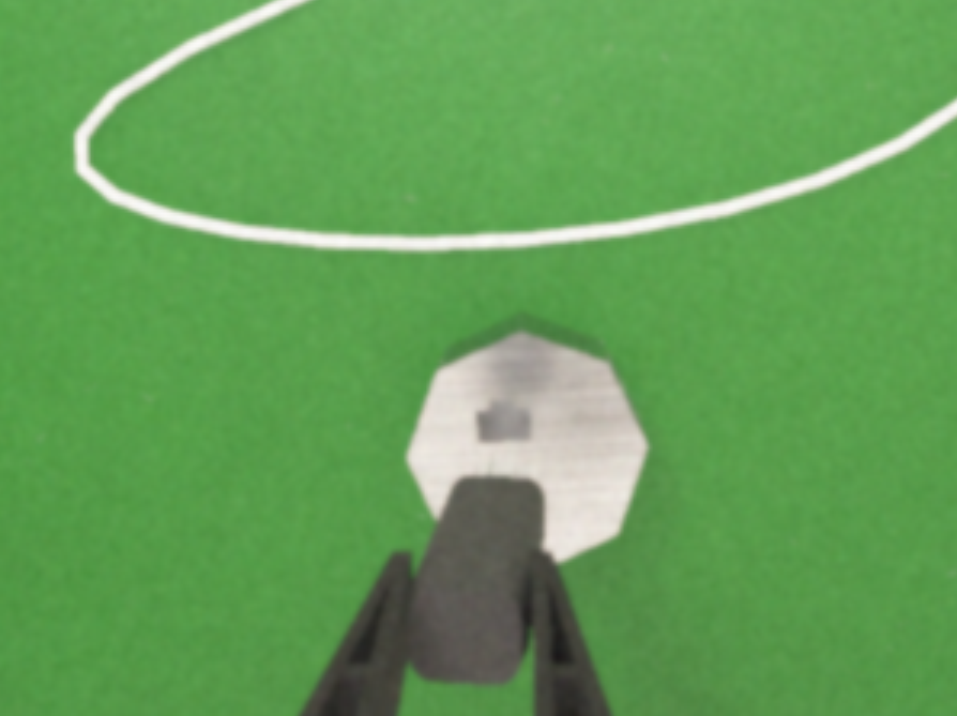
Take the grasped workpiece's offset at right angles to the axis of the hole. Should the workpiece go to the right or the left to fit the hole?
It should go to the left.
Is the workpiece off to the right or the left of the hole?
It's off to the right.
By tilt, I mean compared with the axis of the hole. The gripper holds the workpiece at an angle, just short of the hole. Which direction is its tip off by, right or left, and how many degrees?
Right, 4 degrees
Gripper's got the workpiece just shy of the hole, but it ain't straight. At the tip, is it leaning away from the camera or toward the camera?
Away
